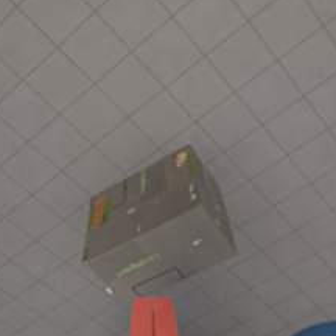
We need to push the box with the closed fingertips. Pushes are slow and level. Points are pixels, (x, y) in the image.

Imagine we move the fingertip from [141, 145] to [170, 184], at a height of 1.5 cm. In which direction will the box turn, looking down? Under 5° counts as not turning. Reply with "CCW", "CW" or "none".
CW
